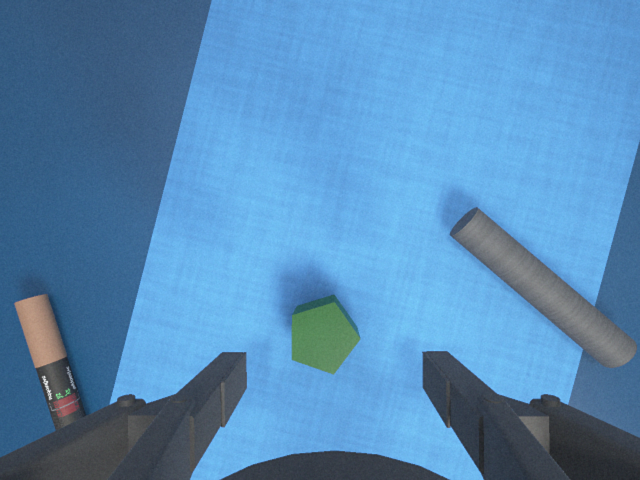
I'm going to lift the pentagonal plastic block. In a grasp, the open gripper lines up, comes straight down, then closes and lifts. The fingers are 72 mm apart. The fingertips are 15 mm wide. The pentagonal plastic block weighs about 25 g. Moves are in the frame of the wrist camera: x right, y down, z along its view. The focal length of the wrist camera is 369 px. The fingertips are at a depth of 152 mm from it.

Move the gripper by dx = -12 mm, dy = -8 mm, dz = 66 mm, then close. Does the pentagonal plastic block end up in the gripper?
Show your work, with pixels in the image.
Open fingertips: (249, 316) and (371, 316)
Their height above the table: 8 mm
Way in: clear.
The fingers overlap it by 20 mm from their tips.
Width at the pads: 33 mm
Once gripped, the pads press on it about 20° from head-on.
Weight: about 25 g
Center of mass: (323, 331), 8 mm horizontally from the middle of where it's gripped
The pads can hold that.
Answer: Yes.

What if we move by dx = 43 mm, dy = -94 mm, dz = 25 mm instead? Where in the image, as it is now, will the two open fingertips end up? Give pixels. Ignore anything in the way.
(345, 157) and (497, 153)

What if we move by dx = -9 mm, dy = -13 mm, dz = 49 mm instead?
(248, 314) and (380, 313)

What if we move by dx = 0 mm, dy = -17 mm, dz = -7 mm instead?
(243, 332) and (427, 331)

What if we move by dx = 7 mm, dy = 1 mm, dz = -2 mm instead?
(263, 373) and (441, 373)

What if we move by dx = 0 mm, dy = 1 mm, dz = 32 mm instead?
(259, 349) and (404, 349)

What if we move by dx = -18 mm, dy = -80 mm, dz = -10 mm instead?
(195, 173) and (382, 169)
